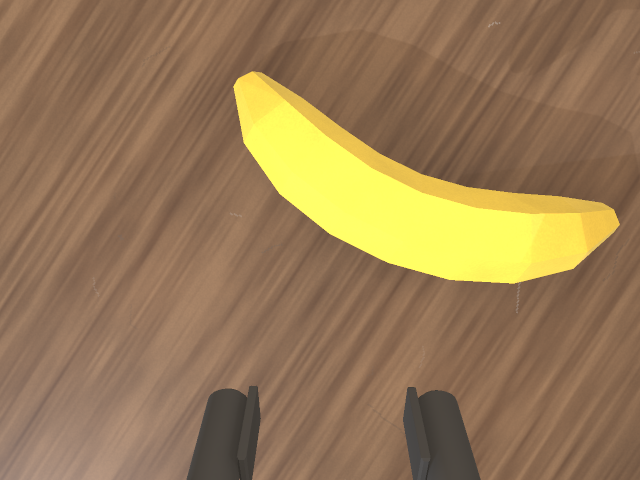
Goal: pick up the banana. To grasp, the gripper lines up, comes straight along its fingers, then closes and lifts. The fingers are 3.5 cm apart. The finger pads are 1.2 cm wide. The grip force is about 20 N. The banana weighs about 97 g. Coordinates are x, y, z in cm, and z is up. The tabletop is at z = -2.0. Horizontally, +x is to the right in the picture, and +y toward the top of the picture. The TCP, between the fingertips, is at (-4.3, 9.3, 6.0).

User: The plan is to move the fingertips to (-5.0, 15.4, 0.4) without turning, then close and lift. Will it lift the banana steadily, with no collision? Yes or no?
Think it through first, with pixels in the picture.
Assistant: Open fingertips: (261, 178) and (358, 178)
Their height above the table: 2.4 cm
Way in: a finger hits the banana at (364, 205).
Answer: No
